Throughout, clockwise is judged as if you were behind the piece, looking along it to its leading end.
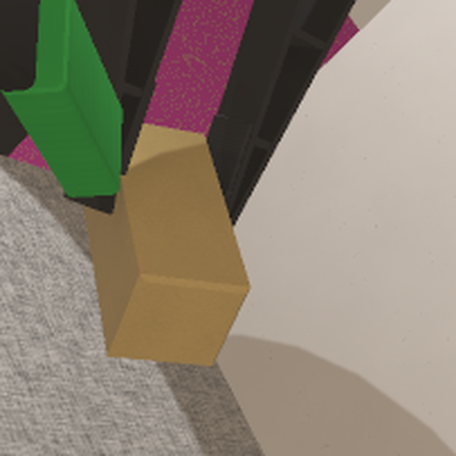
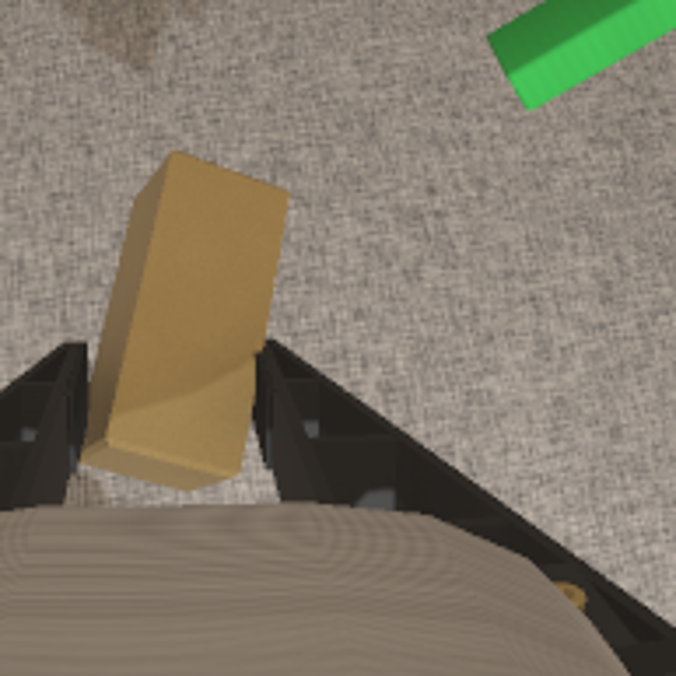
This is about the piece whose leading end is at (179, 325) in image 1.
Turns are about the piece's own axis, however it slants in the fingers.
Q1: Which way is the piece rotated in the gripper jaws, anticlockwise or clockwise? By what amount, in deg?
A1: clockwise, 19.3°
